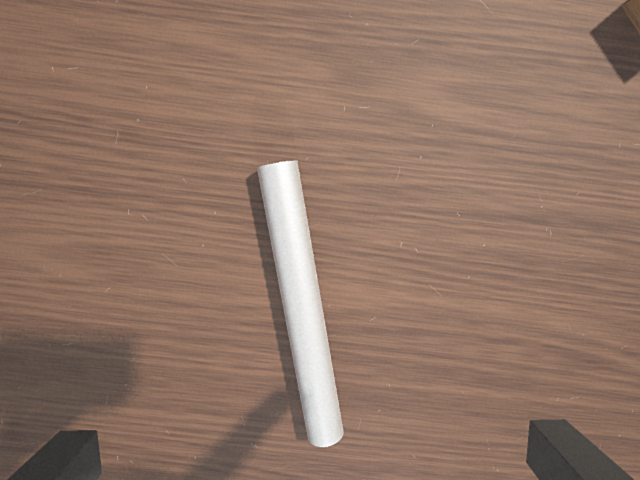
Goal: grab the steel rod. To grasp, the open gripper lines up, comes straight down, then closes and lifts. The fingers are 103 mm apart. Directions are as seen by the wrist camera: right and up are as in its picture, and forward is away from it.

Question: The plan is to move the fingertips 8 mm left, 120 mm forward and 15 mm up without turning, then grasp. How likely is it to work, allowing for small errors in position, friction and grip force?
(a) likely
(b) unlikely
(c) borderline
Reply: c
